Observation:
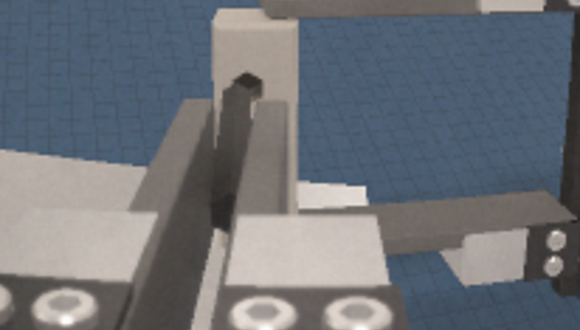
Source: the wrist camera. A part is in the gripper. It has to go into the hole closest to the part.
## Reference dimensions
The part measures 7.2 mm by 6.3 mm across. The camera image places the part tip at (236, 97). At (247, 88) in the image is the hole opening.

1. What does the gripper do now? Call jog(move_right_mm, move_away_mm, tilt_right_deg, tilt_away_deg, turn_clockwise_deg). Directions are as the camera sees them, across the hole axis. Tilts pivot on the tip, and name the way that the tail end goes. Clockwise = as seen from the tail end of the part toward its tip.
jog(2.1, -0.8, -2, 0, 0)
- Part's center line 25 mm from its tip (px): (234, 131)
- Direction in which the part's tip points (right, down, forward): [-0.10, -0.16, 0.98]
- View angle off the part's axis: 16°
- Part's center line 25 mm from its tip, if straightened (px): (229, 131)
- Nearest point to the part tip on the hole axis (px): (246, 96)
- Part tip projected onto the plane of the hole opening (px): (238, 90)
